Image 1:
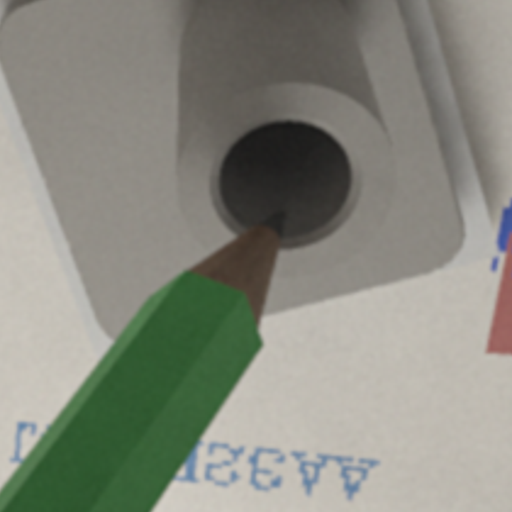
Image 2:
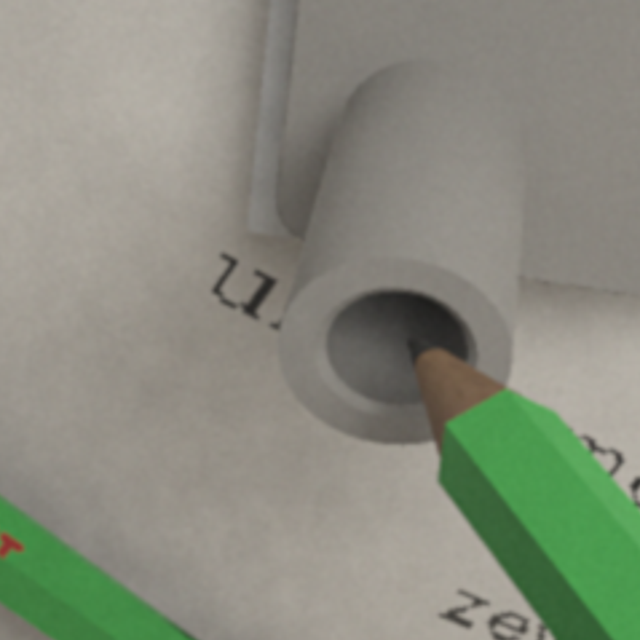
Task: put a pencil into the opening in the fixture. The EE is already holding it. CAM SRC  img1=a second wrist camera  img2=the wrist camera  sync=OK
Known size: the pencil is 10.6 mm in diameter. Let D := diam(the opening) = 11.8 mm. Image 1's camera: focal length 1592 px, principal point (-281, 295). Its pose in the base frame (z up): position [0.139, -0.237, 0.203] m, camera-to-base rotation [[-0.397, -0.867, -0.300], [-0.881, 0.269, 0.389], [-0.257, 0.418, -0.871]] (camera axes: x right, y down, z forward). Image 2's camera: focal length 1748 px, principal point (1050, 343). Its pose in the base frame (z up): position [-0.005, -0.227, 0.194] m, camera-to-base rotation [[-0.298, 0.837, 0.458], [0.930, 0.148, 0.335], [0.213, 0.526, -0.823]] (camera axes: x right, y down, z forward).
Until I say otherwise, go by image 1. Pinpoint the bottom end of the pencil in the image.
(281, 215)
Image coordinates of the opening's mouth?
(284, 183)
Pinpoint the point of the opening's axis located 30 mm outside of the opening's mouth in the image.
(305, 322)
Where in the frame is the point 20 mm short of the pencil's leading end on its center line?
(193, 336)
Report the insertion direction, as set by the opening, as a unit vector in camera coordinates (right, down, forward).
[0.26, -0.42, 0.87]
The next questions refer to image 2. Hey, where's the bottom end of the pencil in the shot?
(412, 340)
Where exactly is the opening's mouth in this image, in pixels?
(397, 354)
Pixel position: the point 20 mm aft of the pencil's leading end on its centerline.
(509, 461)
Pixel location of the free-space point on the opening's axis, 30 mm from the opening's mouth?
(358, 571)
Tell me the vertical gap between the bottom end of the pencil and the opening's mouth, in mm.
1.3
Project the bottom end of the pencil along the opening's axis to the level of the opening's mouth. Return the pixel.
(414, 332)
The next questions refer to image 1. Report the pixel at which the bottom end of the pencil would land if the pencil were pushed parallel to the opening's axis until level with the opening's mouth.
(280, 210)
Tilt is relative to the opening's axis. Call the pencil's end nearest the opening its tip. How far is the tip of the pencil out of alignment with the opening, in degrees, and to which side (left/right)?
25 degrees, right
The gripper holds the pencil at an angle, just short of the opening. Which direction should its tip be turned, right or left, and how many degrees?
Left, 25 degrees
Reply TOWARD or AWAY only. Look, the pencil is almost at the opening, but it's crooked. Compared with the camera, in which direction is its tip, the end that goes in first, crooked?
TOWARD
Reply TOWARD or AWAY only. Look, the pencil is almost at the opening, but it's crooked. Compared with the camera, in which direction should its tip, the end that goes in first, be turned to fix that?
AWAY
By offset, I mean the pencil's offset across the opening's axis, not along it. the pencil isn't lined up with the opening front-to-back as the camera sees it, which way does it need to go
forward, toward the camera
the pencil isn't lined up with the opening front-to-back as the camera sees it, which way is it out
back, away from the camera
